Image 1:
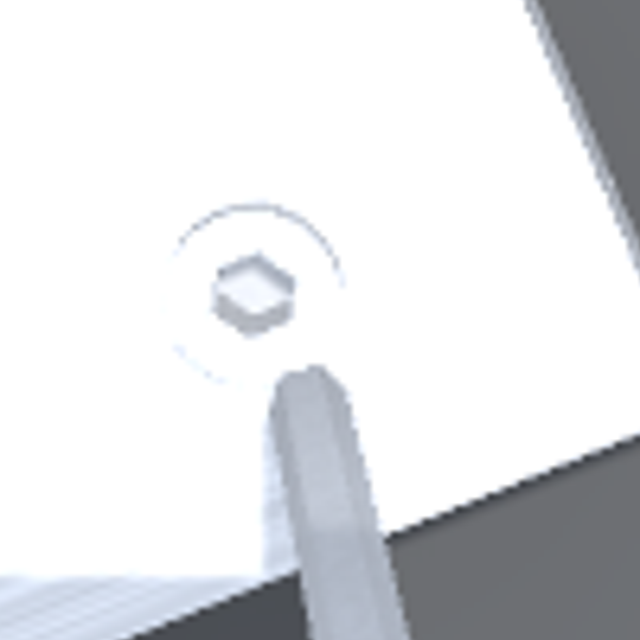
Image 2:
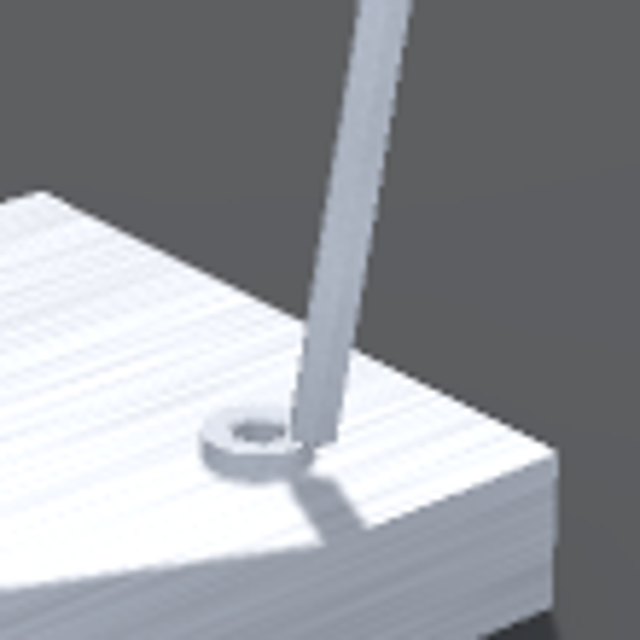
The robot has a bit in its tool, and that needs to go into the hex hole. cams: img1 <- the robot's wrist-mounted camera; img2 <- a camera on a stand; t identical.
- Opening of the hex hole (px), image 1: (252, 298)
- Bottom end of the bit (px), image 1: (307, 399)
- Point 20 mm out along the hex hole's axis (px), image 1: (230, 415)
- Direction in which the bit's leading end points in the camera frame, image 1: [-0.11, -0.31, 0.94]
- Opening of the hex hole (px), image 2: (258, 429)
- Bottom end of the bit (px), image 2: (312, 437)
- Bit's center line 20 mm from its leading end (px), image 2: (351, 201)
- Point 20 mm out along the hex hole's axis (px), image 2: (263, 190)
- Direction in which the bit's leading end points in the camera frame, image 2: [-0.17, 0.93, 0.33]
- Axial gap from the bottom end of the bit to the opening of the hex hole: 1 mm
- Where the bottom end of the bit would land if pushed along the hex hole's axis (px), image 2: (311, 452)
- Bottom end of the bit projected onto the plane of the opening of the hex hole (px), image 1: (308, 391)
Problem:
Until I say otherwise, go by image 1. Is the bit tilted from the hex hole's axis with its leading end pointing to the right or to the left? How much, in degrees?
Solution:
7° left
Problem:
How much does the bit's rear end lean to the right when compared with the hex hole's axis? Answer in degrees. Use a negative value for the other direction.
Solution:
7
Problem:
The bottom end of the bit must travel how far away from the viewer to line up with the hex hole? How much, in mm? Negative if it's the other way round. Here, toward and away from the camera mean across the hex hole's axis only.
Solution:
-4
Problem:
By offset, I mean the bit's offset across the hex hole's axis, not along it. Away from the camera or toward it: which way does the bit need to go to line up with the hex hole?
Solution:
toward
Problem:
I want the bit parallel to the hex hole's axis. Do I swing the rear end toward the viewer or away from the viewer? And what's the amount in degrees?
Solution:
3° toward
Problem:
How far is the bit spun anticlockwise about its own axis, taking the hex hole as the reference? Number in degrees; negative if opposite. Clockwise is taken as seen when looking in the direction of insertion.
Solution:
-8
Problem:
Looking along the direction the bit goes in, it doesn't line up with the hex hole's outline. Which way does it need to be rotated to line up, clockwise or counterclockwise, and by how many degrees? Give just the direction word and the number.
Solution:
counterclockwise 8
